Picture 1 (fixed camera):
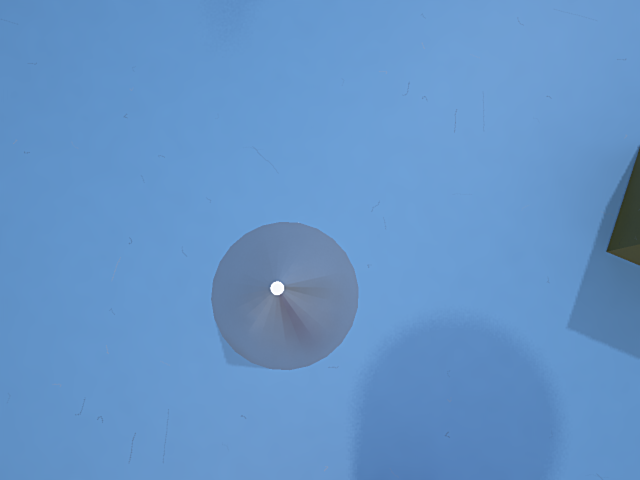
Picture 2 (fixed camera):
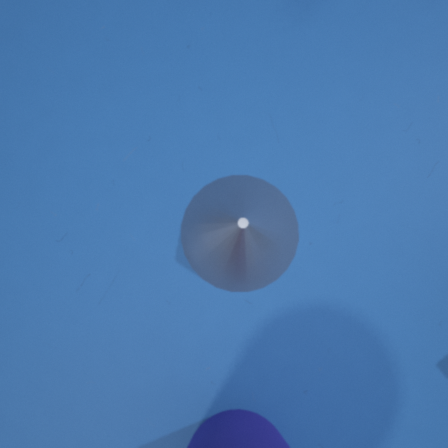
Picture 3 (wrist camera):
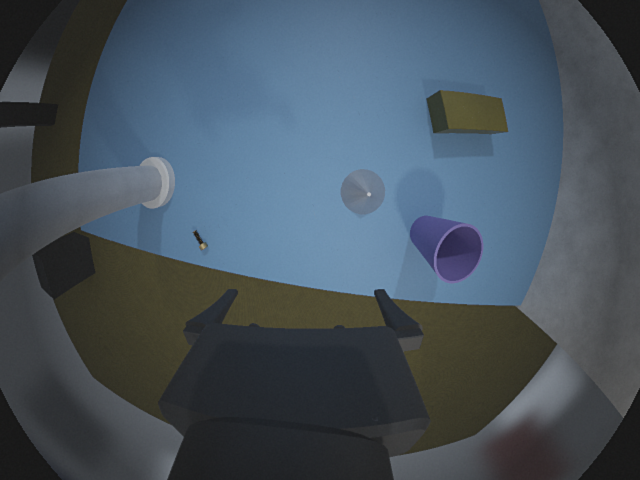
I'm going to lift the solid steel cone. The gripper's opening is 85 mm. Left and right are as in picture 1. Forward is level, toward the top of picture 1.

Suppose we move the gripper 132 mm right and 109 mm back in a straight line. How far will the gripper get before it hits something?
All the way
